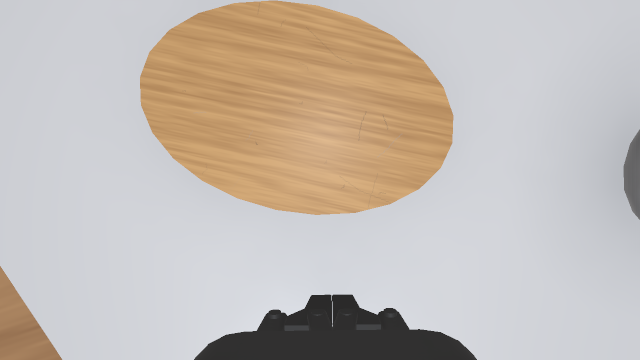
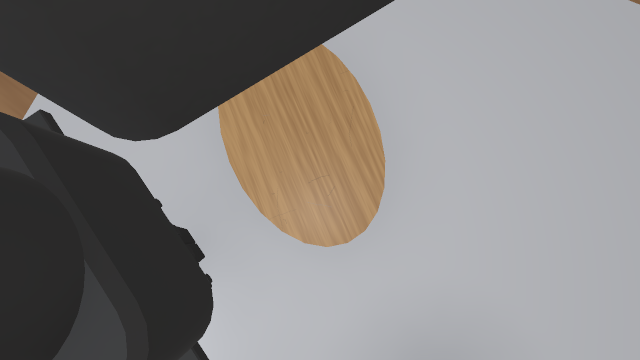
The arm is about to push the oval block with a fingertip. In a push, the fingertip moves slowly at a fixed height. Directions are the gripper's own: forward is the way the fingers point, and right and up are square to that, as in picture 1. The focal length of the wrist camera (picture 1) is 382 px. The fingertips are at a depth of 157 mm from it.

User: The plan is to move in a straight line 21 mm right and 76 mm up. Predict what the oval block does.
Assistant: It slides, and turns counterclockwise by about 30° (seen from above).

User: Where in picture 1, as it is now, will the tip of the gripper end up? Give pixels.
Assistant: [382, 122]

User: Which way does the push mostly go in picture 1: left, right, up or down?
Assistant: up

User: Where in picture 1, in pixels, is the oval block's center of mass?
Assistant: [298, 112]
